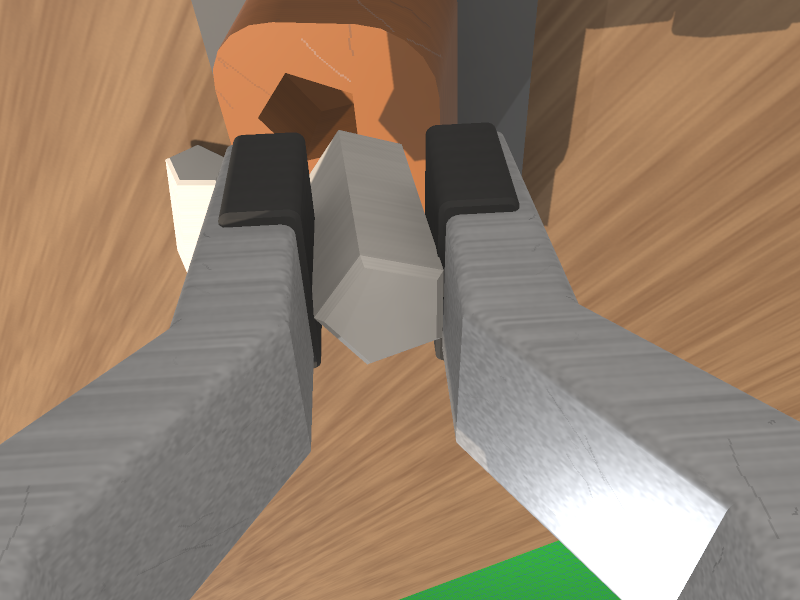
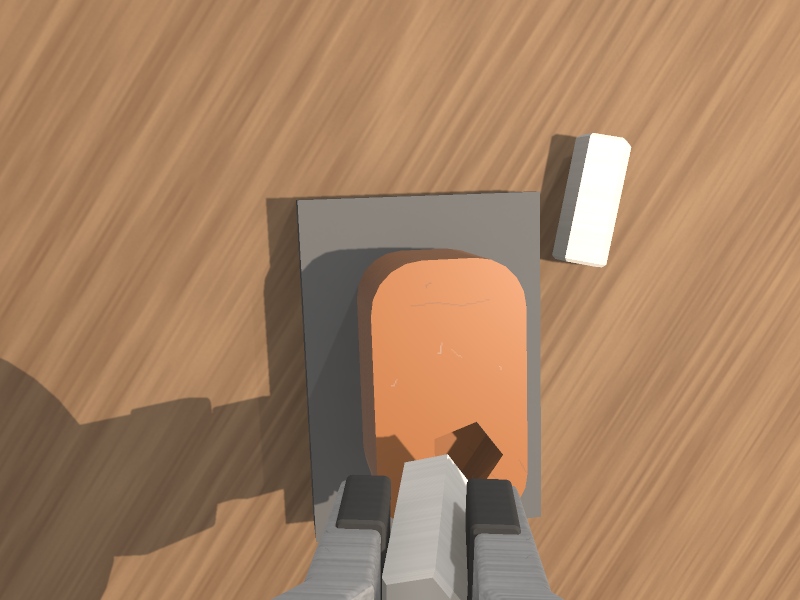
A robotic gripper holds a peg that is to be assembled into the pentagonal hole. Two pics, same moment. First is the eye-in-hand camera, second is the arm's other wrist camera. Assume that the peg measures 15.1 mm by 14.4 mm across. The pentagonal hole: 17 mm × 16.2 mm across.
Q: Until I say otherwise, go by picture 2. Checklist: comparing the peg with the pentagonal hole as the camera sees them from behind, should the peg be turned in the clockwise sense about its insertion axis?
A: No
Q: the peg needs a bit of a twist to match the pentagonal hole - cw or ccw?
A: ccw
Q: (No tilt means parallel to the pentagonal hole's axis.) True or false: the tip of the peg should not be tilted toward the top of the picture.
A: True
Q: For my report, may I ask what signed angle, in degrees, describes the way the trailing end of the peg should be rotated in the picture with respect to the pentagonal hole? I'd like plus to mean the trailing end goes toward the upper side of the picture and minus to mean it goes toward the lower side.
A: +14°
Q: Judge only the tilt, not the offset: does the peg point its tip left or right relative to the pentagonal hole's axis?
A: Right
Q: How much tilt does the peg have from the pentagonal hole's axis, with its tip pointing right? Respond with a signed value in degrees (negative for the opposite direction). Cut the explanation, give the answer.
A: 16
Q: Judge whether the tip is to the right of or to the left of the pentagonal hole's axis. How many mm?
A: 10 mm left
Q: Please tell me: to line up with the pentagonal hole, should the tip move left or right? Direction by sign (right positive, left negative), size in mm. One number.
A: 10
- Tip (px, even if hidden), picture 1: (358, 174)
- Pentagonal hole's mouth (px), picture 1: (311, 120)
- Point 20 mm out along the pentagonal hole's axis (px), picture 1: (280, 205)
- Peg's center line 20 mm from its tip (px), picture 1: (372, 245)
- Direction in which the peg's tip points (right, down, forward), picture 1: [-0.14, -0.59, 0.80]
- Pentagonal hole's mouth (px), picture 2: (465, 458)
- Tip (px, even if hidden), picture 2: (435, 480)
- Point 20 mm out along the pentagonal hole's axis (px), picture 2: (491, 493)
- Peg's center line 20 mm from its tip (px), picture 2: (426, 546)
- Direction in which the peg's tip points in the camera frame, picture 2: [0.12, -0.38, 0.92]
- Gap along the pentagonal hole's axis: 12 mm
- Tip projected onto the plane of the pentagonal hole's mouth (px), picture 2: (423, 460)
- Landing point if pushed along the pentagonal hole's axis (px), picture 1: (372, 125)
